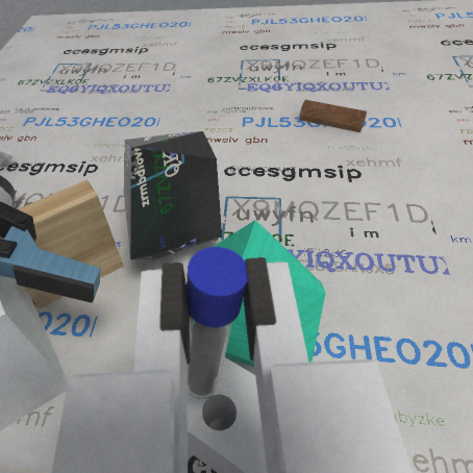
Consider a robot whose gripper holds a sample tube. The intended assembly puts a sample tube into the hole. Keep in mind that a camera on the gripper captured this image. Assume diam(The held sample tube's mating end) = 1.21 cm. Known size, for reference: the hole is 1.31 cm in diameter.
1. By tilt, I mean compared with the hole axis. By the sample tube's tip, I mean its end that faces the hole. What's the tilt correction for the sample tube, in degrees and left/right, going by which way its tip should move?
7.8° right
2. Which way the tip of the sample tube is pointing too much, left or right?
It points too much to the left.
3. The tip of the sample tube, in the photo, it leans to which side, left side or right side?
left
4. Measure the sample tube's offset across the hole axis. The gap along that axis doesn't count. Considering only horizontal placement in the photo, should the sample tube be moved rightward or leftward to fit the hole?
It should be moved rightward.
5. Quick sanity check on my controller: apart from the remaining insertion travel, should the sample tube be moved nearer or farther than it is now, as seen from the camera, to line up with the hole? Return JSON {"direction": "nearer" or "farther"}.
{"direction": "nearer"}
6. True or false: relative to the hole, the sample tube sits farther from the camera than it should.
True
